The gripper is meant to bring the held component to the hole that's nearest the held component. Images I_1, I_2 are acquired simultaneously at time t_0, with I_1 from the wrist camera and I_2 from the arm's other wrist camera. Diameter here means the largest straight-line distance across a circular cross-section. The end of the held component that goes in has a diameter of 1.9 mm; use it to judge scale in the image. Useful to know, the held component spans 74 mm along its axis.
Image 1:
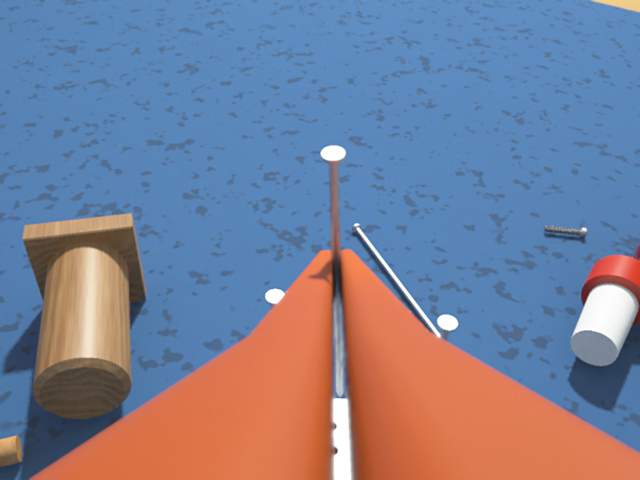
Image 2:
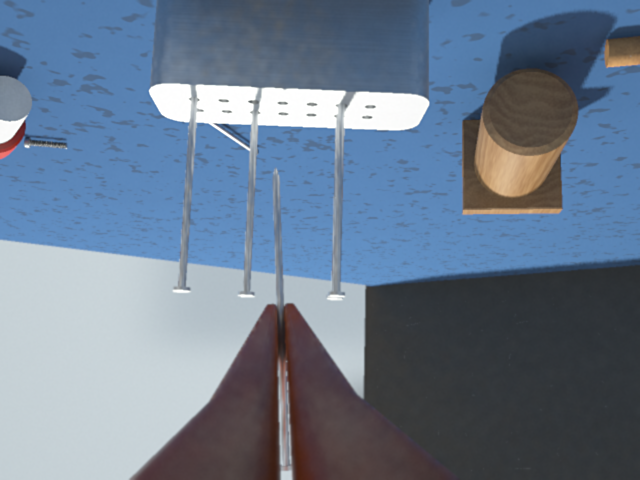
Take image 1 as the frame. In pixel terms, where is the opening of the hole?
(331, 426)
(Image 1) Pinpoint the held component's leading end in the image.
(340, 396)
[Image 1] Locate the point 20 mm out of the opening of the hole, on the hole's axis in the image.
(335, 378)
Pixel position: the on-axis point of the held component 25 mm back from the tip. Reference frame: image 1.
(338, 333)
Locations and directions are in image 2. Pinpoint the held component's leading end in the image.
(275, 167)
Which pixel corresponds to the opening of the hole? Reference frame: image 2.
(283, 113)
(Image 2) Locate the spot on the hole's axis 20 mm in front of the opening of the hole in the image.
(280, 187)
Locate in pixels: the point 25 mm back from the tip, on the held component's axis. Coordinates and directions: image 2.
(278, 262)
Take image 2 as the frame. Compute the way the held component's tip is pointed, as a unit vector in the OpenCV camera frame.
[-0.05, -0.97, 0.22]
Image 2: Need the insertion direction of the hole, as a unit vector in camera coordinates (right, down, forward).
[0.03, -0.98, 0.17]
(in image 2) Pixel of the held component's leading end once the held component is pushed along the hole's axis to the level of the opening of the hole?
(278, 110)
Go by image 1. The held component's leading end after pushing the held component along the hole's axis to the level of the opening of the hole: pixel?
(337, 432)
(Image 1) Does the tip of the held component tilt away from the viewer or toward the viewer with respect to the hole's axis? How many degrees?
3° away
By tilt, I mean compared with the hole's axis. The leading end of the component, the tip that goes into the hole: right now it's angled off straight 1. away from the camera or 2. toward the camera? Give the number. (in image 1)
1
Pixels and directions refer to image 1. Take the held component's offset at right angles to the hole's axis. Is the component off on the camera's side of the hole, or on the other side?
the camera's side
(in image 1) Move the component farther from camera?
Yes
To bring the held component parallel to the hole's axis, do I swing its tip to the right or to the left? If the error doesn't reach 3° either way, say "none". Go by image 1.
left
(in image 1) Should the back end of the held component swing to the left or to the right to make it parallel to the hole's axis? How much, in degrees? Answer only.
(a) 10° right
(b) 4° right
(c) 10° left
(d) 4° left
b
